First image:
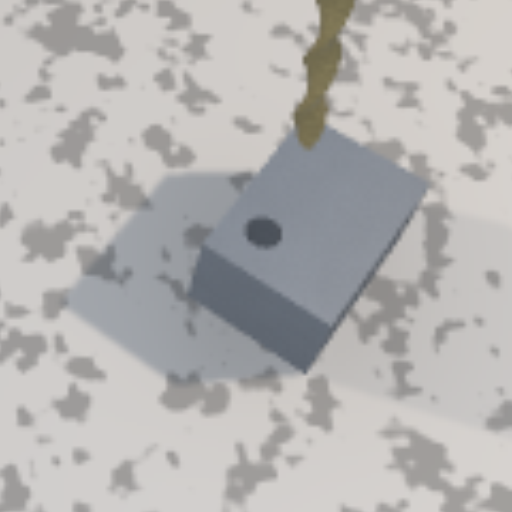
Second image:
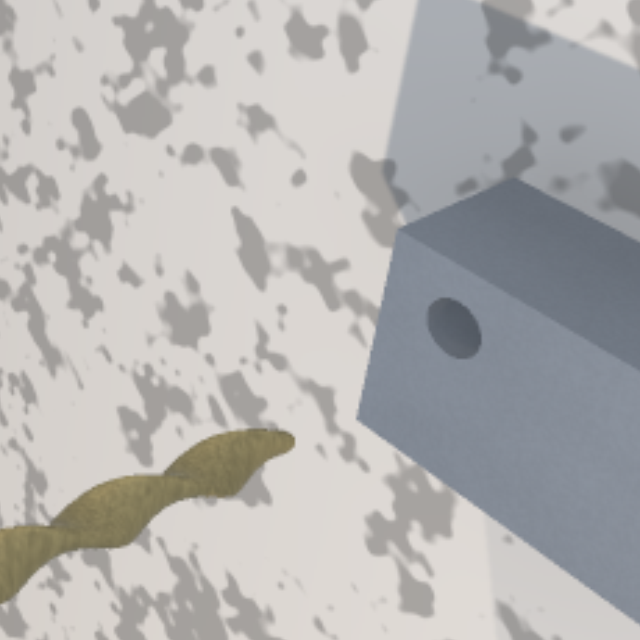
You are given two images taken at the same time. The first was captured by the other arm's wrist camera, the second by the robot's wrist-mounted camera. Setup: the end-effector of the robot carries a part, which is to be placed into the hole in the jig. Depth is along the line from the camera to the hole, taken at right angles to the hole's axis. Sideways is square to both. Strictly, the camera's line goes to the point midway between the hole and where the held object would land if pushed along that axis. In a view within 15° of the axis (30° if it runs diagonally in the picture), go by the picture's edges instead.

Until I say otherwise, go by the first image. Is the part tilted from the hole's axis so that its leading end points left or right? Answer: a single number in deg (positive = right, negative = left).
5
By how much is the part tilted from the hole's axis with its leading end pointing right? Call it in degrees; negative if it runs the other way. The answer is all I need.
5
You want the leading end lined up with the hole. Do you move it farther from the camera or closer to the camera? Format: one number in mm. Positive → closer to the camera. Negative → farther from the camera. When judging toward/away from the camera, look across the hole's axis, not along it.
2.2
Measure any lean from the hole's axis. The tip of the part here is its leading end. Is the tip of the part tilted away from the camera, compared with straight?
No
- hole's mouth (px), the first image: (263, 232)
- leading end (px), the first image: (304, 136)
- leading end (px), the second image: (274, 442)
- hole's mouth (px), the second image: (453, 328)
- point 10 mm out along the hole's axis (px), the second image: (404, 353)
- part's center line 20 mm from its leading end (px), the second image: (152, 497)
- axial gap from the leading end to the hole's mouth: 36.3 mm
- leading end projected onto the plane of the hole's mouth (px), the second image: (468, 340)
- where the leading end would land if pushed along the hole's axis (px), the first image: (270, 226)
